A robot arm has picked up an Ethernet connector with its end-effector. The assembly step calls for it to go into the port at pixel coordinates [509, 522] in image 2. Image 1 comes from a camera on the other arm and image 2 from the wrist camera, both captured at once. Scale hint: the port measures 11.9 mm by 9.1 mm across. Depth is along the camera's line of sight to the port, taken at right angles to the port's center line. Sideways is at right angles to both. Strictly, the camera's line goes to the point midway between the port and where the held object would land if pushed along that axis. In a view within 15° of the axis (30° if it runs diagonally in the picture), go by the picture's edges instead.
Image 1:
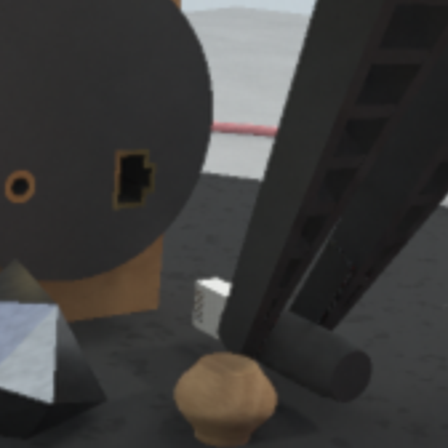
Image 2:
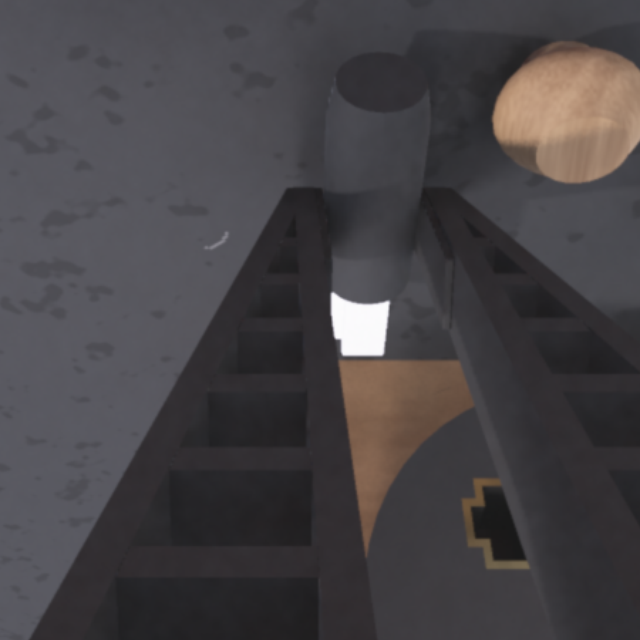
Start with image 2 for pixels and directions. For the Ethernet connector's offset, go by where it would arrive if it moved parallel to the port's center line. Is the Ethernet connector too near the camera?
No

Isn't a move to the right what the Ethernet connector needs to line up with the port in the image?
Yes

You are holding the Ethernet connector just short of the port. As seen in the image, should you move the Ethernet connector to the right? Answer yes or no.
Yes
